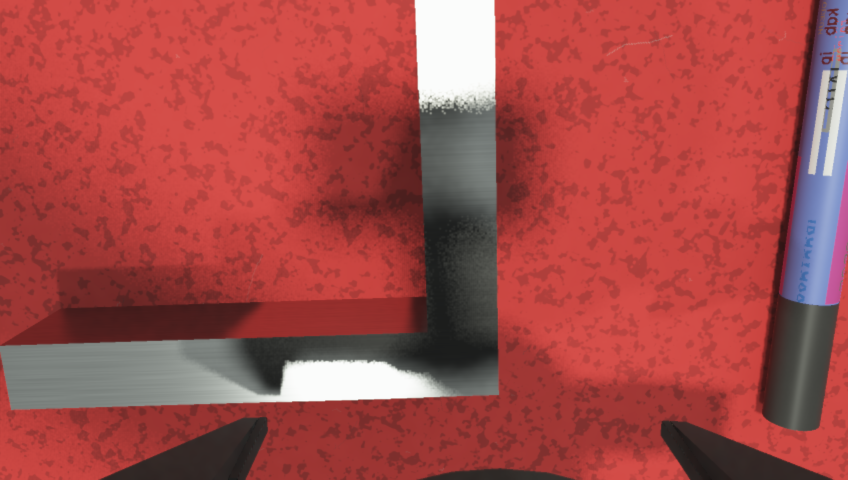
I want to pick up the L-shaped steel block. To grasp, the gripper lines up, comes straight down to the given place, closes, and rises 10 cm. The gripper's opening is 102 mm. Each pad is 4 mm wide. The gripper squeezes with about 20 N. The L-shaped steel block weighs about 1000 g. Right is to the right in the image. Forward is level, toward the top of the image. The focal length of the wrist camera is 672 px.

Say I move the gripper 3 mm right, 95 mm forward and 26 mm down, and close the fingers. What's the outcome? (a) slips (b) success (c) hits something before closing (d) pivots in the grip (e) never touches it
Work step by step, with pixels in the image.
Open fingertips: [281, 48] and [665, 51]
Their height above the table: 17 mm
Way in: clear.
The fingers overlap it by 14 mm from their tips.
Width at the pads: 18 mm
Once gripped, the pads press on it head-on.
Weight: about 1000 g
Center of mass: [336, 279], 71 mm horizontally from the middle of where it's gripped
That's more twist than the pads can resist.
Answer: d
